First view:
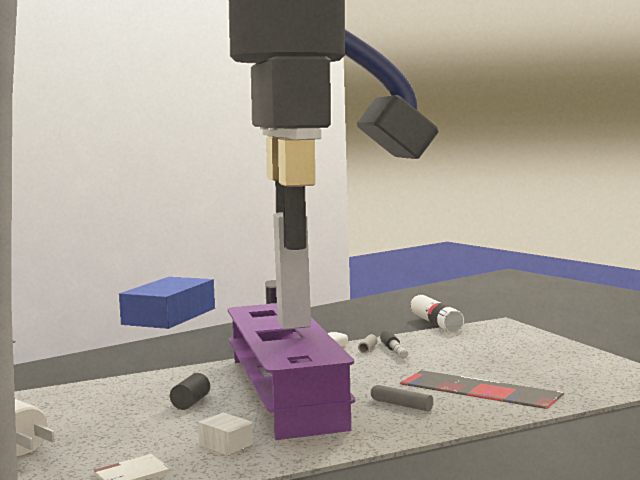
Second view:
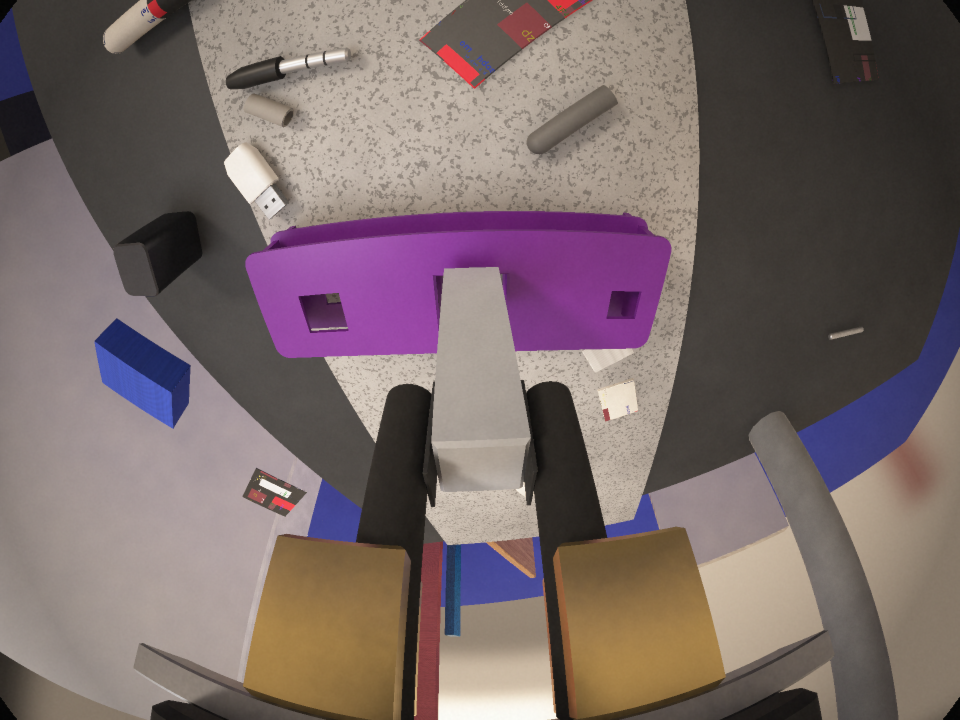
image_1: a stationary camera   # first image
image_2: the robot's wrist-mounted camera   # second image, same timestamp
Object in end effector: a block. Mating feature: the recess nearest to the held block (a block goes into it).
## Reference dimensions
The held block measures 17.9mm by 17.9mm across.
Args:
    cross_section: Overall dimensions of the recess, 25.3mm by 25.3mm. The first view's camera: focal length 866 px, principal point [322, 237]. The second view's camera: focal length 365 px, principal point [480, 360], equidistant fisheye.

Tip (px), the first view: [294, 325]
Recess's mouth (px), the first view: [279, 334]
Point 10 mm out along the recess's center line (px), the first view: [278, 318]
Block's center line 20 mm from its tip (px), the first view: [293, 294]
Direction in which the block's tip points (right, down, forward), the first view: [0.03, 0.98, 0.18]
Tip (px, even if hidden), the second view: [471, 289]
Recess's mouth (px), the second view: [472, 306]
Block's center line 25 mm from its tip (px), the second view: [474, 332]
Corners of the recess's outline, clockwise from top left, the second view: [435, 277], [507, 275], [506, 333], [441, 335]
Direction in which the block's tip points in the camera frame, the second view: [-0.04, -0.64, 0.76]
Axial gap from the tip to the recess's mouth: 5.0 mm
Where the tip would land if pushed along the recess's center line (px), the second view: [471, 283]
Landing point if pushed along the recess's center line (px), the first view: [294, 332]
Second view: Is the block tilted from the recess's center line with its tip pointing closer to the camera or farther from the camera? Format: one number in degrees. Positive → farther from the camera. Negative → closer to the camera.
0
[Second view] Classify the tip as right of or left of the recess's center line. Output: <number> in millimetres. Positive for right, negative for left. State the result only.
-0.3
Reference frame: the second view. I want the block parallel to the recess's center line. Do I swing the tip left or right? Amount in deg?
2° right
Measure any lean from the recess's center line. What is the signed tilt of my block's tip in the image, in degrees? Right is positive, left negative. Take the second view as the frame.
-2°
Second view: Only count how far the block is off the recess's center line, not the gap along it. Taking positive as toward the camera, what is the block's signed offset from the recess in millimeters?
+9.8 mm
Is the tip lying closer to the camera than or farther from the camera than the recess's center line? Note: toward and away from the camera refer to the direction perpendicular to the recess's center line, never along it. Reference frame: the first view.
Farther
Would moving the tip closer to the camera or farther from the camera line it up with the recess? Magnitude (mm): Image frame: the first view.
1.8 mm closer
